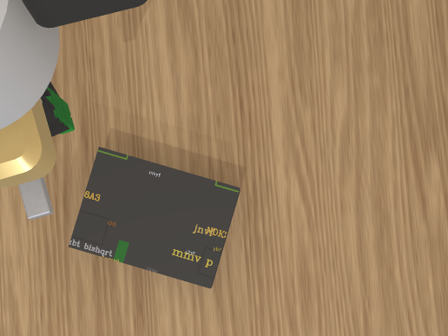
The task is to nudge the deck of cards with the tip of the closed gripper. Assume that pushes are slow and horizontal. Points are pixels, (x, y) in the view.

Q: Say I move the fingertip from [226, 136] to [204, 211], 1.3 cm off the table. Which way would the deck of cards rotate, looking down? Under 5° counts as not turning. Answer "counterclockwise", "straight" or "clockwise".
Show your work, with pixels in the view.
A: In the view, it goes mostly down.
The center of mass is at [156, 218].
The push's line passes right of the center of mass.
Pushing down, right of the center of mass, turns it clockwise.
Answer: clockwise
